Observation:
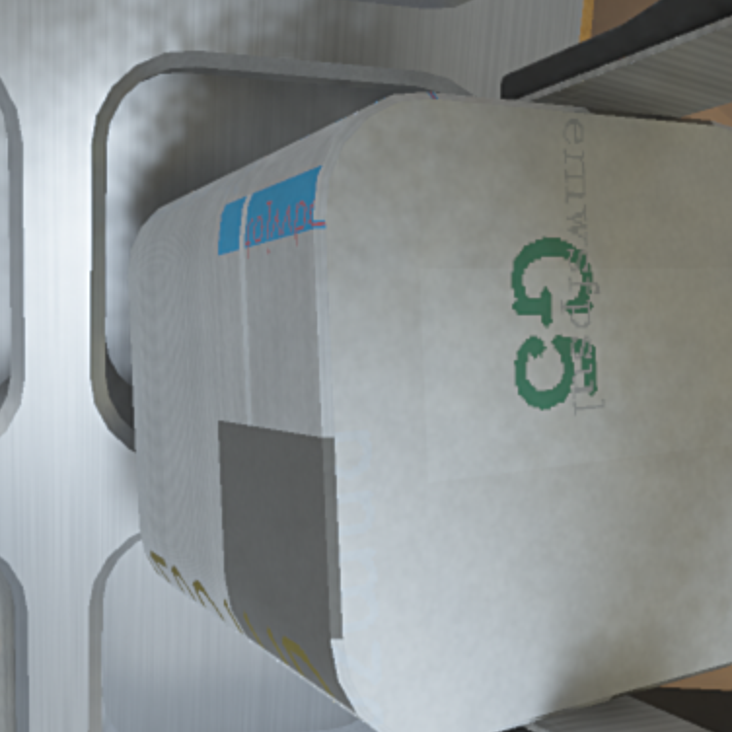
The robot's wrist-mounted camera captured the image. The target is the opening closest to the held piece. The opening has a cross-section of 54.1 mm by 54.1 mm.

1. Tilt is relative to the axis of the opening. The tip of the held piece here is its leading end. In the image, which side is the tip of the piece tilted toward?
Left

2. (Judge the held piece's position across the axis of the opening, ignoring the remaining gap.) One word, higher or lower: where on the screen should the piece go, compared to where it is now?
higher

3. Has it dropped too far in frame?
Yes

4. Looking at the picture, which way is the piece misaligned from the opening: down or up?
Down

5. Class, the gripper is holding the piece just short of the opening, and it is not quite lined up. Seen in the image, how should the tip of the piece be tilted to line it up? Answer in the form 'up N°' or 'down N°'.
up 13°

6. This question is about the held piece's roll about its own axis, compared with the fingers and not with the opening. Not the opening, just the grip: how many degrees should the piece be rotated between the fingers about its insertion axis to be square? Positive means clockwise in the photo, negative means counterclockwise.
7°

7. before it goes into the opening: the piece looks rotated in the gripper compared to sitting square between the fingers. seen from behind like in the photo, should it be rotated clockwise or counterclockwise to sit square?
clockwise

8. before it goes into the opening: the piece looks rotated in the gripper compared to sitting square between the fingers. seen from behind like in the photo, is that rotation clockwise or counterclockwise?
counterclockwise
